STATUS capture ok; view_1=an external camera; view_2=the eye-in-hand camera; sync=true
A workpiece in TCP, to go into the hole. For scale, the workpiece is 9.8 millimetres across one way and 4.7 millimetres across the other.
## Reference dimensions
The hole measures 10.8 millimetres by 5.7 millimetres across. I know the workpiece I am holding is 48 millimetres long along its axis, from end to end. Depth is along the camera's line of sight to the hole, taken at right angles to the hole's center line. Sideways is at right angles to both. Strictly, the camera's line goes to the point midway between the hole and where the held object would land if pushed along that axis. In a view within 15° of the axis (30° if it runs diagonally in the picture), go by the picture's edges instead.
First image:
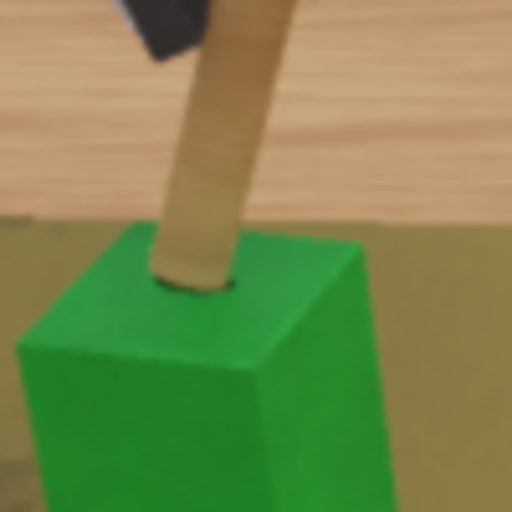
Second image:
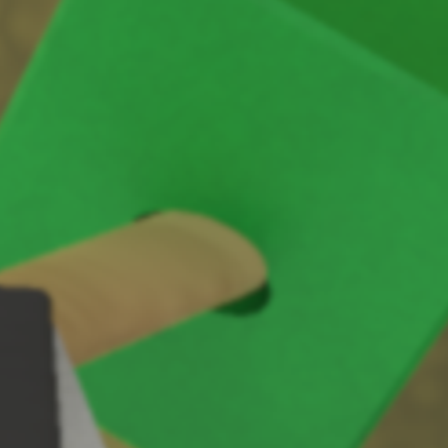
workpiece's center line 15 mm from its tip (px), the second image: (72, 304)
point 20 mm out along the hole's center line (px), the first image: (171, 134)
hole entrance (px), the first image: (194, 282)
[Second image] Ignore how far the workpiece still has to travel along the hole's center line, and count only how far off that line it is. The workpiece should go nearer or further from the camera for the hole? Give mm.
Further, 1.9 mm.
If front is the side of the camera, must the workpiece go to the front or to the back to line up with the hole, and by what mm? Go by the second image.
To the back, 1.9 mm.
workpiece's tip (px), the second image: (203, 252)
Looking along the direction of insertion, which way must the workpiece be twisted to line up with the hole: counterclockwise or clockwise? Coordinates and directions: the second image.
clockwise
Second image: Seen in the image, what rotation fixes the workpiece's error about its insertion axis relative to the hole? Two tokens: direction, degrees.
clockwise 20
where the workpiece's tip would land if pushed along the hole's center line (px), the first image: (189, 289)
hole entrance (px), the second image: (198, 264)
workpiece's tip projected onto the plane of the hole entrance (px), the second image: (209, 241)
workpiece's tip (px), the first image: (187, 276)
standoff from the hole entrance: 1.9 mm
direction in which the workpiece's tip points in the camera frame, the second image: [0.63, -0.31, 0.71]
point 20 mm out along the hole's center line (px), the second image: (121, 395)
